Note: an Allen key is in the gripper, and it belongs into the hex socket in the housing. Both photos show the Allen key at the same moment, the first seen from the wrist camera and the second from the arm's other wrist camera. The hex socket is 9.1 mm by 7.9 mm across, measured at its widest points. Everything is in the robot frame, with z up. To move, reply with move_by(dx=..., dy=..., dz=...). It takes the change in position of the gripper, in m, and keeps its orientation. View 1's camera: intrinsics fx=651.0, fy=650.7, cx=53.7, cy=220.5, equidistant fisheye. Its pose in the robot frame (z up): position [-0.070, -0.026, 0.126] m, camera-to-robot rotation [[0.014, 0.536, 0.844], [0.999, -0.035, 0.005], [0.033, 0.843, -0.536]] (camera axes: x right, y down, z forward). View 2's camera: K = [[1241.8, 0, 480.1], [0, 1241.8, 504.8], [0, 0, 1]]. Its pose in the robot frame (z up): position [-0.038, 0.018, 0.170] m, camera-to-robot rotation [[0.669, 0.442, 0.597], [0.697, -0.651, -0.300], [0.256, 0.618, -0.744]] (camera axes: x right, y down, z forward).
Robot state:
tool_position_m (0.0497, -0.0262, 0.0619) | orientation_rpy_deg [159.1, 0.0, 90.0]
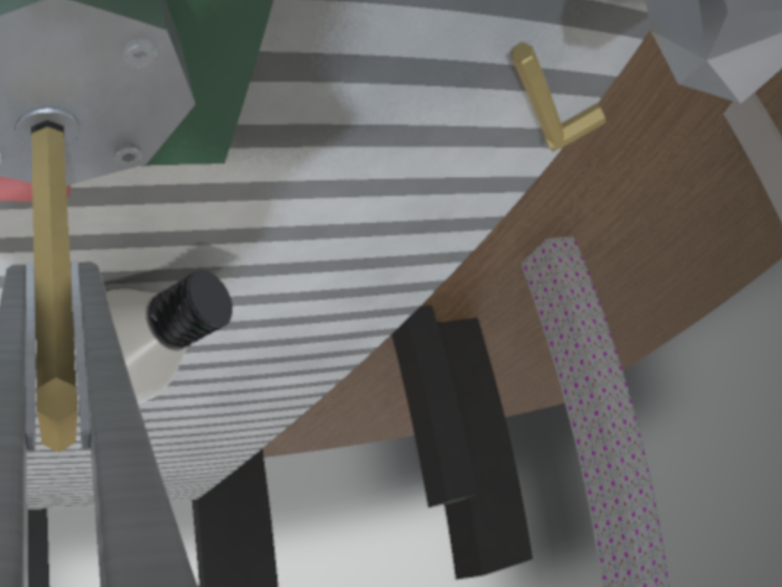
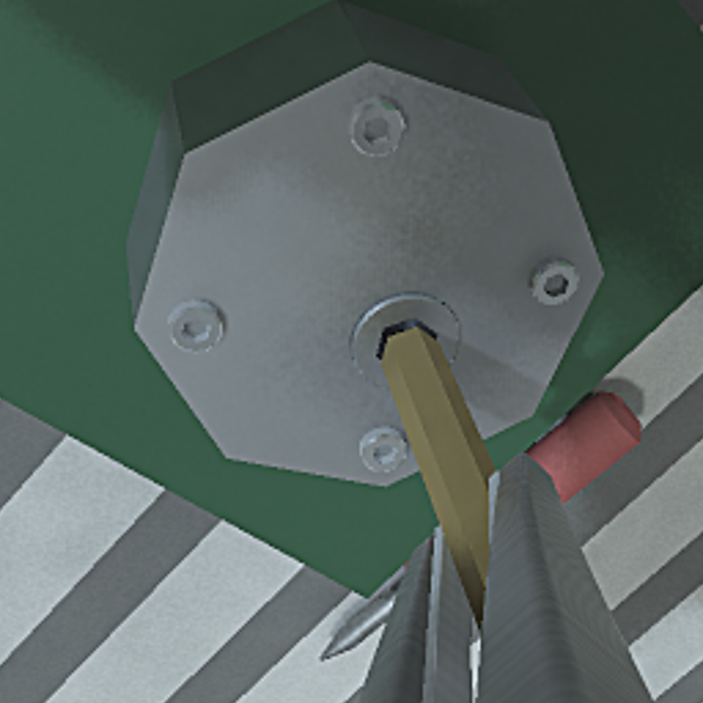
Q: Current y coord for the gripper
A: -0.0262
